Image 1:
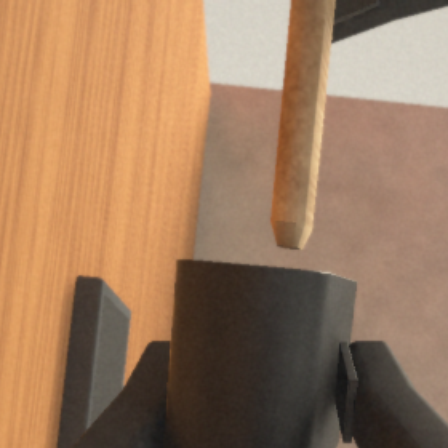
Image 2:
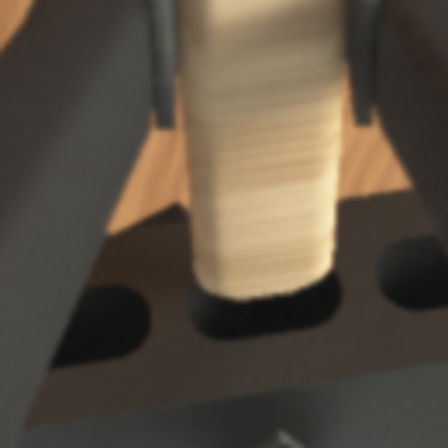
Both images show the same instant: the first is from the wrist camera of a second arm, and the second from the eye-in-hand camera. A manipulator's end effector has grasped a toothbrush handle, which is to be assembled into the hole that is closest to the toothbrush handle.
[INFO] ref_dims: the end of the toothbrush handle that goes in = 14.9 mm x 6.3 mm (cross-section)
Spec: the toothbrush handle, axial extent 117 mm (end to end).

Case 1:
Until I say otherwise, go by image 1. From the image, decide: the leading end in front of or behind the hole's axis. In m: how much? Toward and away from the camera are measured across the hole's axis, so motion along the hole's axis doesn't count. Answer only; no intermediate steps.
0.000 m
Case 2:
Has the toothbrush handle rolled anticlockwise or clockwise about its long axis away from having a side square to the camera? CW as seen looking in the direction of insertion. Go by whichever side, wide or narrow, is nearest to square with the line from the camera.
clockwise
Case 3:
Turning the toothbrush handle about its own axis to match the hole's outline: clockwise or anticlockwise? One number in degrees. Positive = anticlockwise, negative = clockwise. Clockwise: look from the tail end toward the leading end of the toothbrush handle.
0
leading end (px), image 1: (289, 247)
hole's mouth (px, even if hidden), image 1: (287, 272)
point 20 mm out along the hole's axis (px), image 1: (298, 161)
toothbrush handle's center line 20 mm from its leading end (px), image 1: (300, 134)
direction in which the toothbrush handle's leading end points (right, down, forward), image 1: [-0.09, 0.98, 0.15]
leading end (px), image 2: (263, 279)
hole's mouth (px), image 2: (264, 297)
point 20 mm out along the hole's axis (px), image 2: (264, 208)
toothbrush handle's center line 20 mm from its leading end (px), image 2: (262, 185)
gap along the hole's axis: 0.005 m
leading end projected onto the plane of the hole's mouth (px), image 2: (263, 298)
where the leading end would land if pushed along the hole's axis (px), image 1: (287, 272)
